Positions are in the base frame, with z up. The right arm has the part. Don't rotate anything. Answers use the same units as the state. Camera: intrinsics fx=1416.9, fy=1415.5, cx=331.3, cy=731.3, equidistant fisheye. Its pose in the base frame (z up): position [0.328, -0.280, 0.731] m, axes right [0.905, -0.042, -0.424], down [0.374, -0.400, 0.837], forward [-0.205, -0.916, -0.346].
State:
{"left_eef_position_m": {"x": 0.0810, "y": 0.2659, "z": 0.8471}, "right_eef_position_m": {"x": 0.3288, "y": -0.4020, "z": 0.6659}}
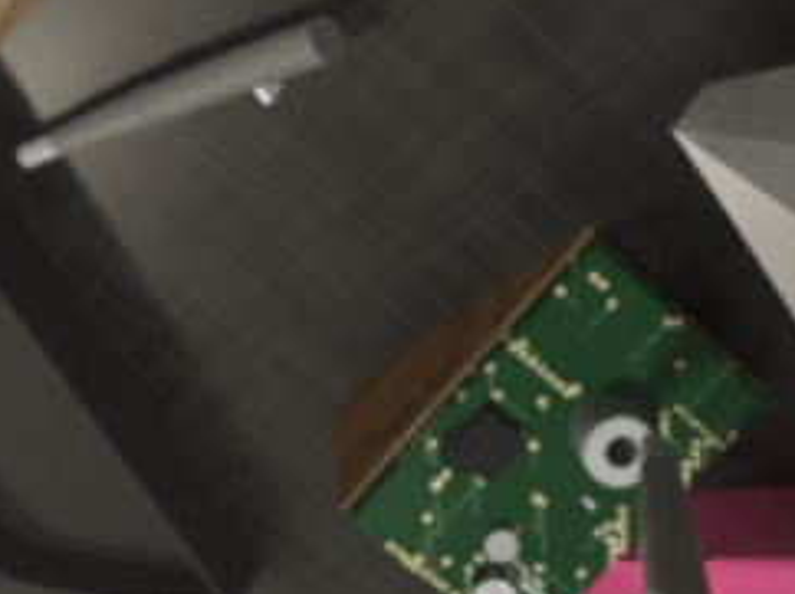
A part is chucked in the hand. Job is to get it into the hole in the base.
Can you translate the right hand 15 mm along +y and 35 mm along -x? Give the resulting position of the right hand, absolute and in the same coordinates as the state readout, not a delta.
{"x": 0.2938, "y": -0.3870, "z": 0.6659}
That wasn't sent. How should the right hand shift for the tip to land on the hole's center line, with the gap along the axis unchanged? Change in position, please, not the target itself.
{"x": -0.0015, "y": -0.0028, "z": 0.0031}
